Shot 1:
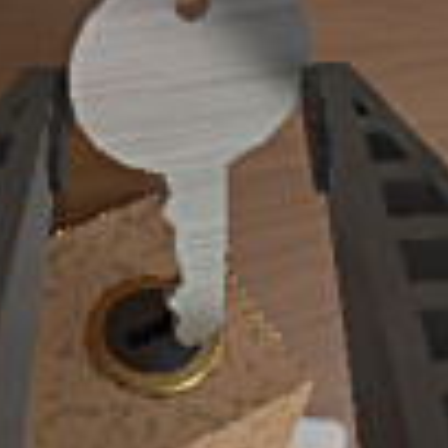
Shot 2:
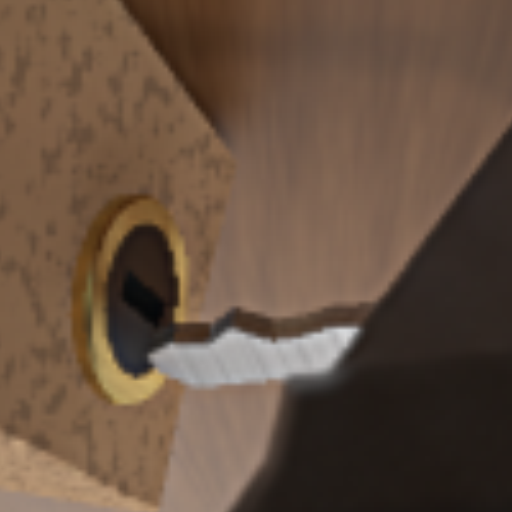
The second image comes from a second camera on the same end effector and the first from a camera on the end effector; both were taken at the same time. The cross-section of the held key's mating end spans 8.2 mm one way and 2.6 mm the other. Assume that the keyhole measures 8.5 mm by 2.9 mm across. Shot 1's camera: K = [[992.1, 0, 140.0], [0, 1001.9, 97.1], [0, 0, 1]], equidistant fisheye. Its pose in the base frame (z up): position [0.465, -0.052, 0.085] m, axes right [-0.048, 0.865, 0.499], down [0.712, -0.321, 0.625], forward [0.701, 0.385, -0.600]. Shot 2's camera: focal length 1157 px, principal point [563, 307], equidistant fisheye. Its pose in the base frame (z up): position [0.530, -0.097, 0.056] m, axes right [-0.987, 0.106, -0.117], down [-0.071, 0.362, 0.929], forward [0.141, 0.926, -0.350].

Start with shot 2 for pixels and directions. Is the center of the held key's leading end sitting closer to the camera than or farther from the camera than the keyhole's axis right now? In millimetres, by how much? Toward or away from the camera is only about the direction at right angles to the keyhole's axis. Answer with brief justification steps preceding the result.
Shot 2: tip at [155, 353], keyhole at [143, 300]
Shot 1: tip at [191, 337], keyhole at [153, 330]
Let g be the gap along the axis, d the offset away from shot 2's camera, and s the offset downward in shot 2
s ≈ 4.7 mm
In shot 2 it looks 1.5 mm out along the axis: 0.88 g + 0.48 d - 0.01 s = 1.5
In shot 1 it looks 5.3 mm across the axis (right is positive): 0.59 d + 0.81 s = 5.3
Solving: g = 0.4 mm, d = 2.5 mm
Answer: 2.5 mm farther
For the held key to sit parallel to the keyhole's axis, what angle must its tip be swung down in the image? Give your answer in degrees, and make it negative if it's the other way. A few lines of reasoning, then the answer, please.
Tip at [155, 353]
10 mm back along its center line: [255, 341]
If it were straight, that would be at [252, 362]
The difference has a component of 20.6 px up in the image
At about 11.08 px/mm, that's 20.6 / 11.08 = 1.9 mm
Its tail end leans asin(1.9 / 10) = 11° that way, so its tip points down in the image
Answer: -11
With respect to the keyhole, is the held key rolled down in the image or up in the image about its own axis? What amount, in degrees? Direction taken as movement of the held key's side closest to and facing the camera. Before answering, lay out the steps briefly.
Across its tip, its midline runs from [153, 364] to [157, 341]
Matched to the keyhole, that would run from [155, 366] to [156, 339]
So it's rolled about 18° up in the image
Answer: 18 degrees up
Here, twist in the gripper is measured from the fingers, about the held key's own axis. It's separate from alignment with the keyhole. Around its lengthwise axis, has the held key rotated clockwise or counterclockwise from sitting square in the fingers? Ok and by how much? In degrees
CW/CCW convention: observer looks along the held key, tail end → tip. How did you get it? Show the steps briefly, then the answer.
Across its tip, its midline runs from [153, 364] to [157, 341]
Square in the fingers, that would run from [152, 361] to [159, 344]
So it's rolled about 14° counterclockwise
Answer: 14 degrees counterclockwise
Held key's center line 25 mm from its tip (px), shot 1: [190, 197]
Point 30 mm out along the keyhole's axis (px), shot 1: [168, 190]
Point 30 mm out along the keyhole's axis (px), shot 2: [460, 325]
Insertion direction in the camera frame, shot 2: [-0.99, -0.07, 0.14]
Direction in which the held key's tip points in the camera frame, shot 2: [-0.99, 0.11, 0.05]
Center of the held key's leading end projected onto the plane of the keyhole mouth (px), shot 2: [151, 352]
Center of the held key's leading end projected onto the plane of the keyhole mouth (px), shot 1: [191, 339]
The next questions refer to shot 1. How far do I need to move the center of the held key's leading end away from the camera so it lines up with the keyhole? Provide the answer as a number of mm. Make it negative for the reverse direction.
0.6
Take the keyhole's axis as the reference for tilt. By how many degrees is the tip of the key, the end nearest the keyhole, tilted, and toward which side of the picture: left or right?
6° to the right
